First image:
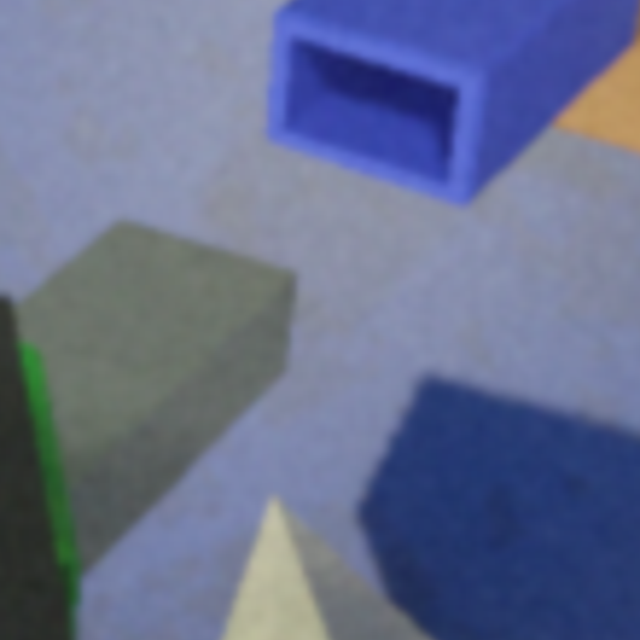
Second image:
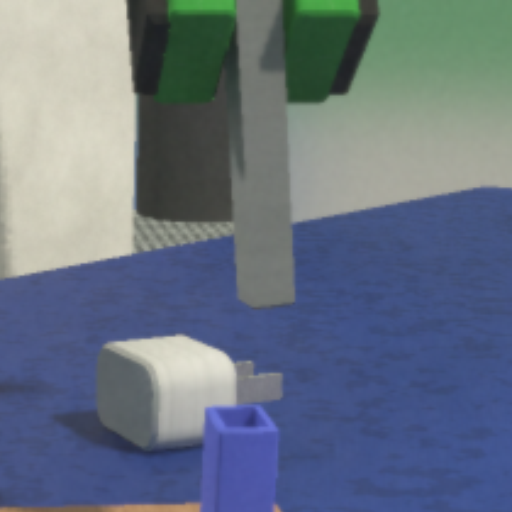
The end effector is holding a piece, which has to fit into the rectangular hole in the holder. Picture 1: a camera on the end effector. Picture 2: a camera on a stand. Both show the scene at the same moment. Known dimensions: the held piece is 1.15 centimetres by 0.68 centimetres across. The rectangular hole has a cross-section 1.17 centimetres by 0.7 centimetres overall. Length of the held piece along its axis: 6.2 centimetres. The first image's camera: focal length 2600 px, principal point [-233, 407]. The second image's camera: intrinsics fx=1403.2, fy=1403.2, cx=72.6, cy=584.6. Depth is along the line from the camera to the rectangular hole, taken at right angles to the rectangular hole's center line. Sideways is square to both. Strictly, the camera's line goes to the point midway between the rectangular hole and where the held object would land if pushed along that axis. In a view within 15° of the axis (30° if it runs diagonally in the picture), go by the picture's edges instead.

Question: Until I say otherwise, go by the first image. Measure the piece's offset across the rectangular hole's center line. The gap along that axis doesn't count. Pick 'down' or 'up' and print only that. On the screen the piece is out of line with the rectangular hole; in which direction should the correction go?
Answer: up
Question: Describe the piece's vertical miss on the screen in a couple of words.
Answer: Too far down
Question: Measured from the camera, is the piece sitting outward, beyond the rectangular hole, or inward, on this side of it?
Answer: Outward
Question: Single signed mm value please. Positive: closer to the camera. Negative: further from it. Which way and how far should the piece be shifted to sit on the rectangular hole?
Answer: 2
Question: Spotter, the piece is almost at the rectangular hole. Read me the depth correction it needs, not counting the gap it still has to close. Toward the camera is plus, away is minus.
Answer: +2 mm
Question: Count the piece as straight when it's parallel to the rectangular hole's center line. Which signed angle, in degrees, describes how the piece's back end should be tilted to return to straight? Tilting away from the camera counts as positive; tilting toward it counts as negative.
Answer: +7°
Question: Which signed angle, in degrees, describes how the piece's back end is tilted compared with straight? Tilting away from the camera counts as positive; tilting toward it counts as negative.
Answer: -7°
